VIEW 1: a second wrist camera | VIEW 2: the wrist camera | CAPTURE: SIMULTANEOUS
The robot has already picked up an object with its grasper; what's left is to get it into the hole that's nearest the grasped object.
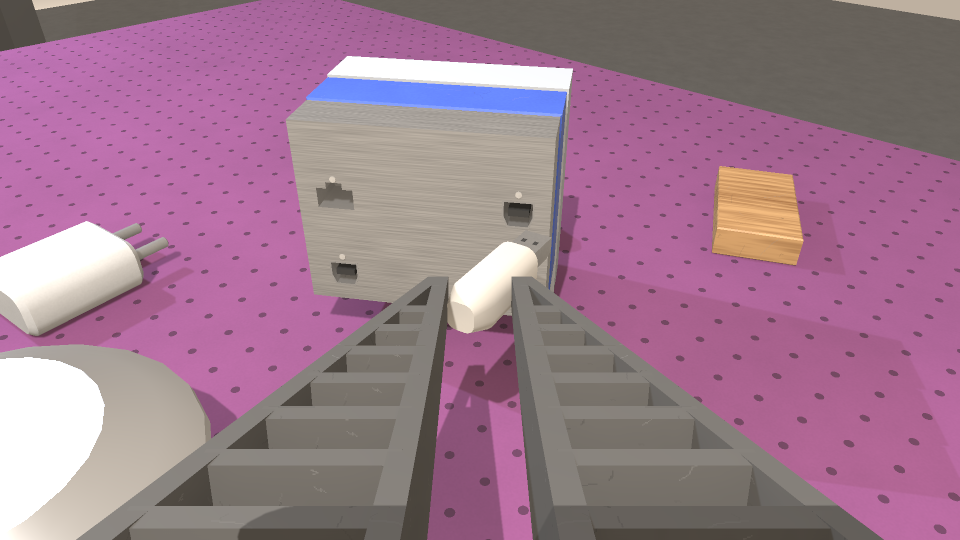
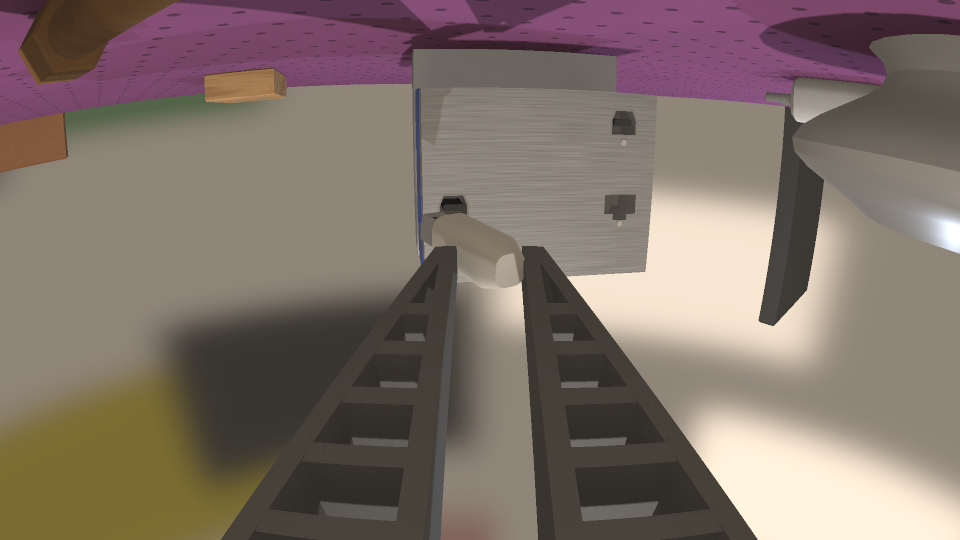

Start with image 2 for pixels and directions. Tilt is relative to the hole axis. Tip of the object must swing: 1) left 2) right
2

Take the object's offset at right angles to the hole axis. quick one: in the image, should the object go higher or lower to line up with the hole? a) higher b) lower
a

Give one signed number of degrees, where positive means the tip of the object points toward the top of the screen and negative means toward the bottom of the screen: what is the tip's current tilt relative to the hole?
3

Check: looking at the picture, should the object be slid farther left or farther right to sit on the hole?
Farther right

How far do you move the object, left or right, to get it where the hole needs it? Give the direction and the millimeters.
7.9 mm right
